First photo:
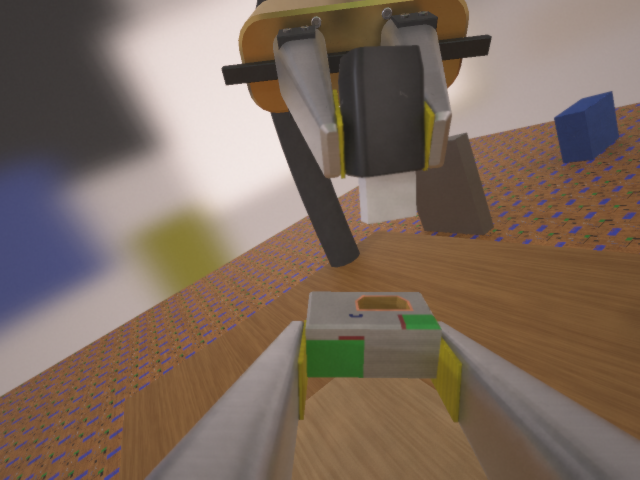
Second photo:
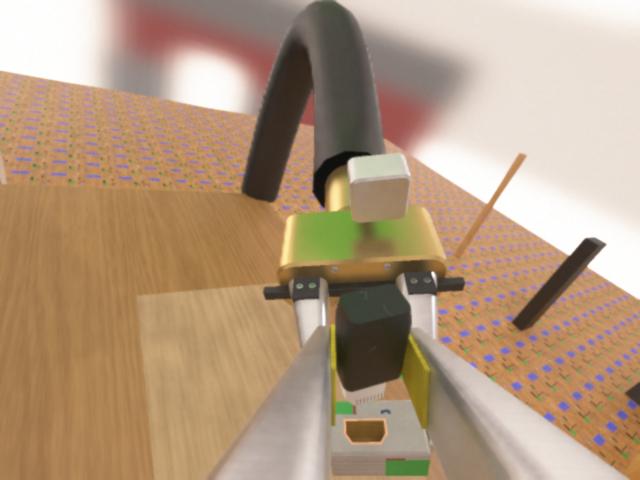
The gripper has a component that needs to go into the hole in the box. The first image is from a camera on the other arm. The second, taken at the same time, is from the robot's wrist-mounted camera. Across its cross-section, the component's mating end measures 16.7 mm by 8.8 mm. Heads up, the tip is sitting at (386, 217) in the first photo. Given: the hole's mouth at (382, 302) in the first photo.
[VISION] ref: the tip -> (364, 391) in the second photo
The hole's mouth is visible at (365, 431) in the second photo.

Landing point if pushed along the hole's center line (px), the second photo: (365, 432)
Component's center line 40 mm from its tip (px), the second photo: (372, 320)
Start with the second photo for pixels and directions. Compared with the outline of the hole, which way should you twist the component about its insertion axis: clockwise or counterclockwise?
Twist it clockwise.
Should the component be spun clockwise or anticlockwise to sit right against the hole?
clockwise
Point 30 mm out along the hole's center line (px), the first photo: (386, 219)
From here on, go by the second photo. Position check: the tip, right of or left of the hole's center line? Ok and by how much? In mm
Right, 0.2 mm
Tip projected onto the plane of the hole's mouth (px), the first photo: (381, 301)
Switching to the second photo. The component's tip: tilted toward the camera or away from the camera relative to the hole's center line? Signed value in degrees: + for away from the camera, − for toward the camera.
1
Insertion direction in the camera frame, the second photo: [0.10, 0.84, 0.53]
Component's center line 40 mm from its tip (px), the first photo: (380, 83)
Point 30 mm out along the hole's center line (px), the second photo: (363, 390)
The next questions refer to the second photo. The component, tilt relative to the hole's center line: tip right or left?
Left
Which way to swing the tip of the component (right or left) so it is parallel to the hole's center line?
Right
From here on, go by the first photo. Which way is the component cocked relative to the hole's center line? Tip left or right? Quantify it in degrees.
Right, 5 degrees
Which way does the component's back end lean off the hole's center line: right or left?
Left
